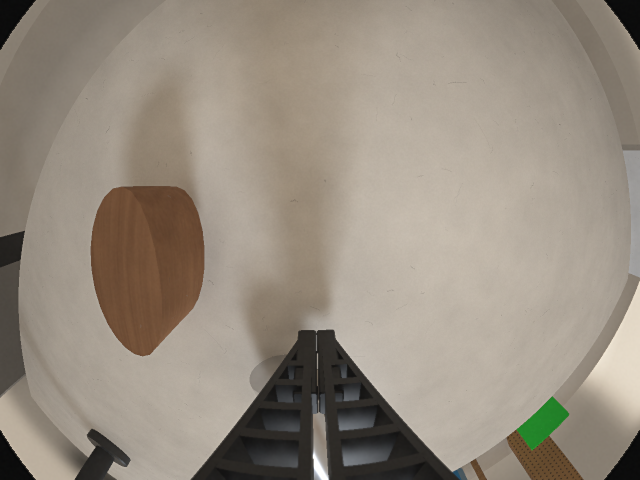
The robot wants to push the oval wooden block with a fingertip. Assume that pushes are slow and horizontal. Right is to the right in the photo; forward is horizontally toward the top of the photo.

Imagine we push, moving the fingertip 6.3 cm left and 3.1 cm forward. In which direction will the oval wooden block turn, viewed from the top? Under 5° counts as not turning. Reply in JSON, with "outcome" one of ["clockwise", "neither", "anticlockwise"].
{"outcome": "neither"}

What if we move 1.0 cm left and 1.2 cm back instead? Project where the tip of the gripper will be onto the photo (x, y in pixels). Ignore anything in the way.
(296, 359)

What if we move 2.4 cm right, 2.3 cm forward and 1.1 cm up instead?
(379, 306)
